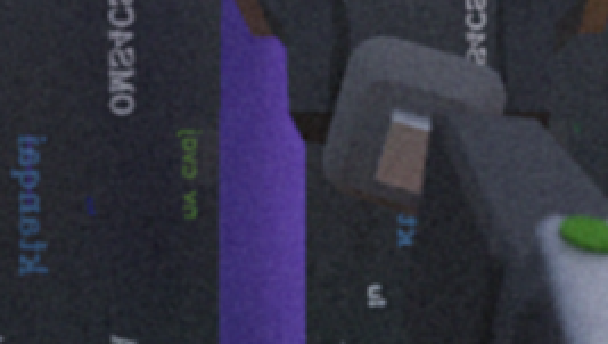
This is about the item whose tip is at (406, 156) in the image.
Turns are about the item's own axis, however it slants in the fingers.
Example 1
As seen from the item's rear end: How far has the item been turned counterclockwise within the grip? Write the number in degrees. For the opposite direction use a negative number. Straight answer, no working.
17
